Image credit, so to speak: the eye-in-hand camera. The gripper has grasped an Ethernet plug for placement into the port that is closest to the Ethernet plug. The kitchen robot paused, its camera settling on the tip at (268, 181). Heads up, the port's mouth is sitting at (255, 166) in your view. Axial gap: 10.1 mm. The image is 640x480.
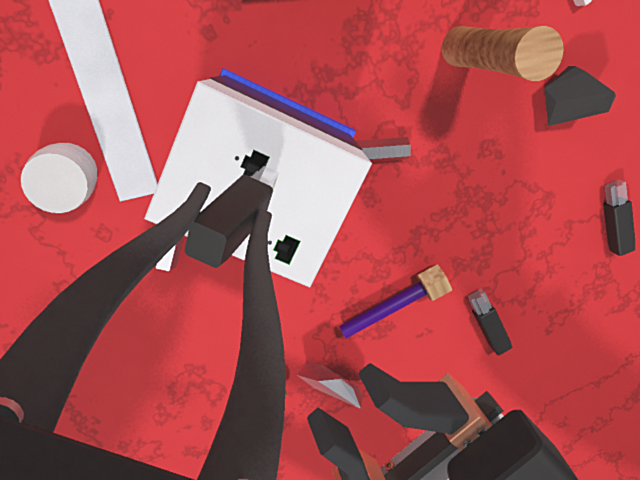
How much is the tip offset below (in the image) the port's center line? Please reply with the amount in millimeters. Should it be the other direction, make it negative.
4.1

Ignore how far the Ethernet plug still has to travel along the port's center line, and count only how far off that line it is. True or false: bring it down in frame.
False

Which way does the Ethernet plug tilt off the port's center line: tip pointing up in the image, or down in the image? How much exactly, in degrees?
10° up

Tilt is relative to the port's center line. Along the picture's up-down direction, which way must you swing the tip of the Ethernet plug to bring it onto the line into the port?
Downward

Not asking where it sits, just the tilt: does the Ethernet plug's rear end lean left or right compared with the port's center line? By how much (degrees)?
19° left

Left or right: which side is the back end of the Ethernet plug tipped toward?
Left

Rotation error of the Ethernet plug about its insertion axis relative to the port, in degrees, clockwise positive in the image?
-6

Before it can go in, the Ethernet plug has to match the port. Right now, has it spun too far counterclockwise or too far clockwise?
counterclockwise

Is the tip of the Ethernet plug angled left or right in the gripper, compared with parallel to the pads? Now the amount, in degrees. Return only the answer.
13° right
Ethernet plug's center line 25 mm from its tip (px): (243, 206)
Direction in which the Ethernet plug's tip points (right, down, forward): [0.28, -0.45, 0.85]
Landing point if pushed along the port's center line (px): (269, 176)
